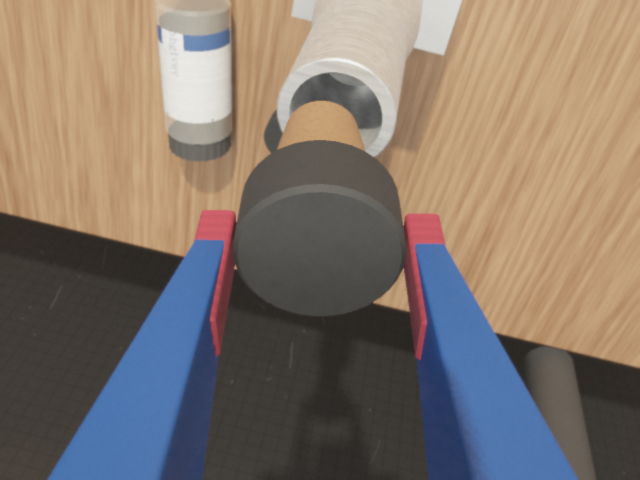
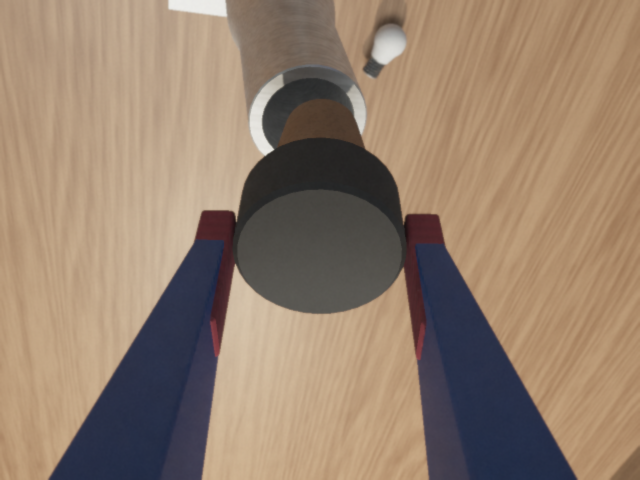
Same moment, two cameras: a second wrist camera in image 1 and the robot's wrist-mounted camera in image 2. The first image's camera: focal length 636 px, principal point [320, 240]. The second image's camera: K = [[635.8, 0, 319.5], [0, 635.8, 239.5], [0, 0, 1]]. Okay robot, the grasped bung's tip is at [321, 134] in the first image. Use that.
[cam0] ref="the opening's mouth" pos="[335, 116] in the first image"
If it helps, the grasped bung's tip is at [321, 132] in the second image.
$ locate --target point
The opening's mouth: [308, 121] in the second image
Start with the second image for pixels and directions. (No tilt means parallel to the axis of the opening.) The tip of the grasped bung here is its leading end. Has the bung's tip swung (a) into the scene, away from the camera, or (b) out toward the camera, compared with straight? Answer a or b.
a

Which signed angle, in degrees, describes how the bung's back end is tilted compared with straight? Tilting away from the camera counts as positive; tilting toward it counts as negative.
-4°

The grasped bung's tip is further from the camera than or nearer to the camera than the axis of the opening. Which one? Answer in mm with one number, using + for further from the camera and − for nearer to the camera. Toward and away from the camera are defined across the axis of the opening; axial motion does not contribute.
-0.6

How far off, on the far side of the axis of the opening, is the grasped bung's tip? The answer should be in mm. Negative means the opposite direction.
-0.6

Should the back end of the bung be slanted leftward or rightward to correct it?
It should be slanted rightward.

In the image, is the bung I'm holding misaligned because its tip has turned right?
Yes
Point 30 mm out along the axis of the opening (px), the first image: [315, 180]
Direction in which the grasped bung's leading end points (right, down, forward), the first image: [0.01, -0.64, 0.77]
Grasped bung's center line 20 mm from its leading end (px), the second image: [320, 178]
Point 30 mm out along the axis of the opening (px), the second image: [326, 191]
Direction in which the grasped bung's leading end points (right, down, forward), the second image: [0.01, -0.64, 0.77]
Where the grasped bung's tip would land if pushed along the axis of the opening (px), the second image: [317, 116]
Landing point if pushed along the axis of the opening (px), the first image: [326, 120]

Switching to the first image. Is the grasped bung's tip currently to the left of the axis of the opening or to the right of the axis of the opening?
Left

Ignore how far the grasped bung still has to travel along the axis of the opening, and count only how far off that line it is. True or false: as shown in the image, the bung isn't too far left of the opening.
False
